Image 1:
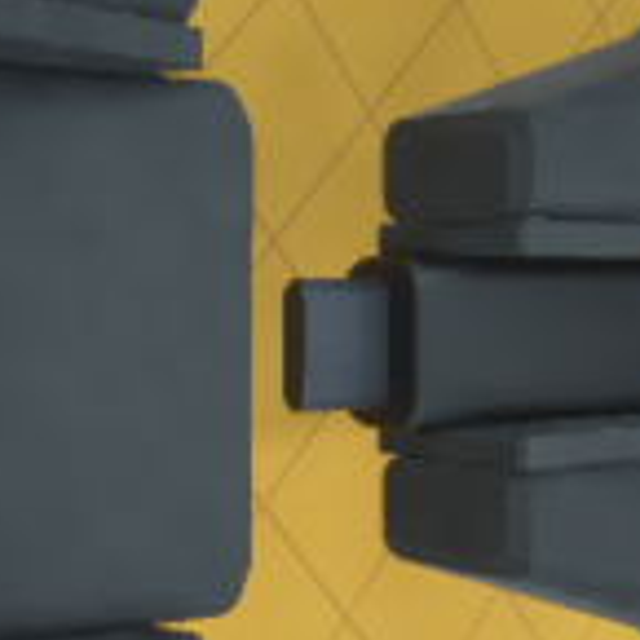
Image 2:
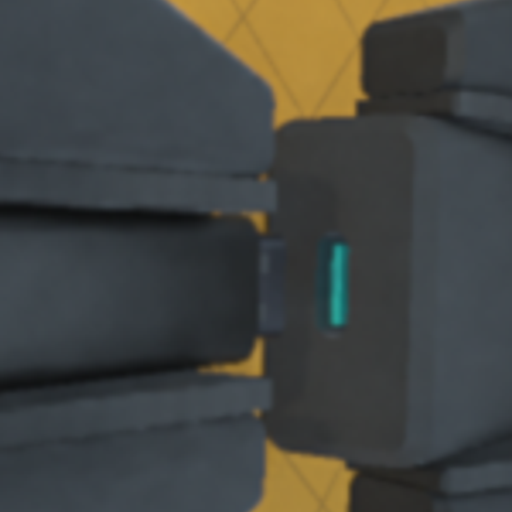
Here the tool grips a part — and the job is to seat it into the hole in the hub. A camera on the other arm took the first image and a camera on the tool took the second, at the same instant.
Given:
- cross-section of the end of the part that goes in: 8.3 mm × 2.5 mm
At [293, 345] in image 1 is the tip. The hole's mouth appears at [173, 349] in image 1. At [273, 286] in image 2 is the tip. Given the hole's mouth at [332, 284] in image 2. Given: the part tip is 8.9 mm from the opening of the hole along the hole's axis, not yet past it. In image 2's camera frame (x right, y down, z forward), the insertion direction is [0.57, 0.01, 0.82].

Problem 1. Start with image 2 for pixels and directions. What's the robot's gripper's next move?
It's lined up and straight, so slide it straight in.
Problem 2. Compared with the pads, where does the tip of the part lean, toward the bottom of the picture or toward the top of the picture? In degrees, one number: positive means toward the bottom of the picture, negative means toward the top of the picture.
0
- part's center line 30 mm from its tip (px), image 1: [620, 335]
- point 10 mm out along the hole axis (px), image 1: [306, 345]
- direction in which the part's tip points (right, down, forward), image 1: [-0.83, 0.00, -0.56]
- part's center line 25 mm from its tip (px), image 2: [54, 293]
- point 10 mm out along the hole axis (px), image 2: [266, 286]
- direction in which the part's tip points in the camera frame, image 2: [0.57, 0.01, 0.82]
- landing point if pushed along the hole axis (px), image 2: [331, 284]
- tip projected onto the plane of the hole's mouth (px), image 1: [173, 349]
